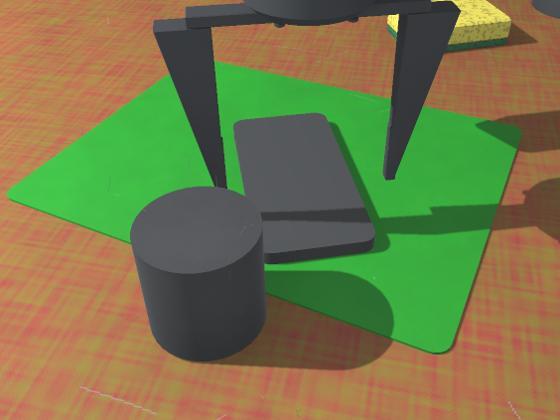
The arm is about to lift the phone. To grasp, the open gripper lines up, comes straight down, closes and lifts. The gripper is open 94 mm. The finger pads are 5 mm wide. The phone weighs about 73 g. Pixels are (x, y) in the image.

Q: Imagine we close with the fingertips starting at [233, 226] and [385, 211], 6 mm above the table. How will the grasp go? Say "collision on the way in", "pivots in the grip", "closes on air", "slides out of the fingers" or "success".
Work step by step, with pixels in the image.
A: Way in: clear.
The fingers overlap it by 3 mm from their tips.
Width at the pads: 70 mm
Once gripped, the pads press on it head-on.
Weight: about 73 g
Center of mass: [295, 177], 45 mm horizontally from the middle of where it's gripped
The pads can hold that.
Answer: success
